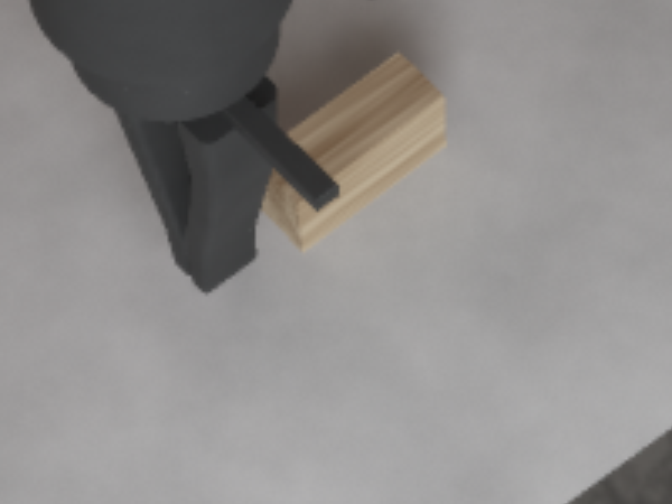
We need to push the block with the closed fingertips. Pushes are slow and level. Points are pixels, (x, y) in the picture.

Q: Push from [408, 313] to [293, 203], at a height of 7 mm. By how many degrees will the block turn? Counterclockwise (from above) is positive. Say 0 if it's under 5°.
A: -38
